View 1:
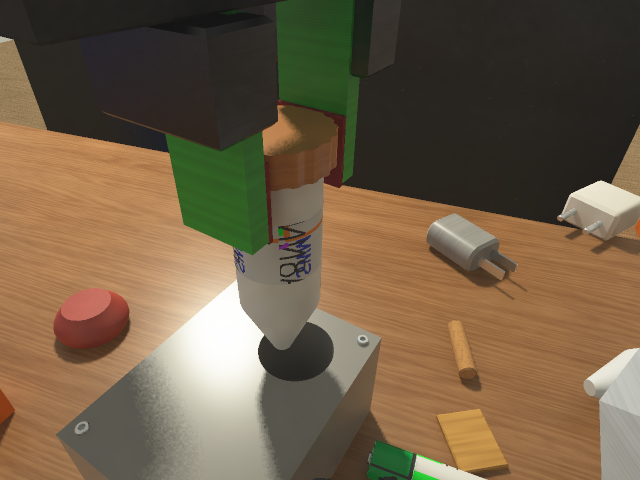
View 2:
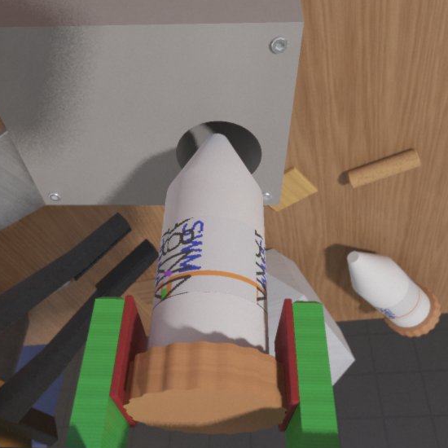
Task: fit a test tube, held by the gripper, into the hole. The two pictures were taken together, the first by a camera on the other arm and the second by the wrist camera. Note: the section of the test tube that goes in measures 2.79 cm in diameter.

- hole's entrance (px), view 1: [296, 348]
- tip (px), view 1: [282, 342]
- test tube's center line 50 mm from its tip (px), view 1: [277, 236]
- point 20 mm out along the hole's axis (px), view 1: [295, 311]
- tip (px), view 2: [217, 142]
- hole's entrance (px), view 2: [218, 155]
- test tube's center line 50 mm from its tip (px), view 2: [211, 274]
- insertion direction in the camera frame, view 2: [0.03, -0.82, 0.57]
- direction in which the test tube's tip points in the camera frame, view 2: [0.03, -0.82, 0.57]
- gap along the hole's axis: 0 mm
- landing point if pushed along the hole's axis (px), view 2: [217, 141]
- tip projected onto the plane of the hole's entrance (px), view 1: [282, 342]

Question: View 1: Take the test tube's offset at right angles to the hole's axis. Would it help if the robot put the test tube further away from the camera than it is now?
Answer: No

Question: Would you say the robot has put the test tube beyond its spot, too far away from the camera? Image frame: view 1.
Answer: Yes
